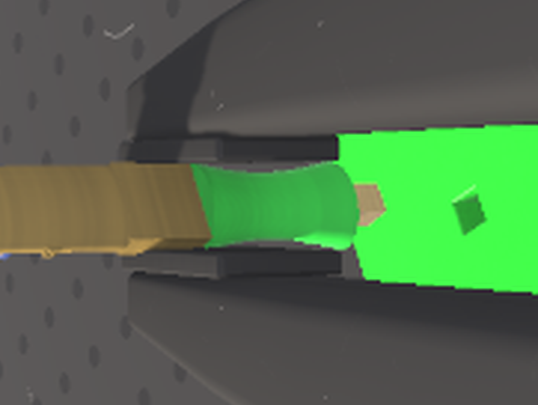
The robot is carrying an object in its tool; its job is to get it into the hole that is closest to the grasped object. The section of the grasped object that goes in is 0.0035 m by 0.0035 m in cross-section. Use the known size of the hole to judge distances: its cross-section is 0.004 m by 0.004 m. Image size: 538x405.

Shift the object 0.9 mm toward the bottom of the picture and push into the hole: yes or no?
No. Twist the object 3° clockwise, as seen from its back end. Then make that move, and guide it straight in.
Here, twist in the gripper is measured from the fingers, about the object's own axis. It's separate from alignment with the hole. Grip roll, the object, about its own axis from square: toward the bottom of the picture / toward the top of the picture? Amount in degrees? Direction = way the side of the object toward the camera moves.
Unclear from this view: probably between 41° up and 9° up. I'd look again from closer, or from another side.
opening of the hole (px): (468, 211)
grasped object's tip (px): (373, 204)
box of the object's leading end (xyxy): [360, 182, 387, 225]
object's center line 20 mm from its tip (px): (211, 206)
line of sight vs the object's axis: 54°
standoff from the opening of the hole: 11.9 mm
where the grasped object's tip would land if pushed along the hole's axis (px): (466, 202)
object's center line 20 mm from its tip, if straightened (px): (211, 206)
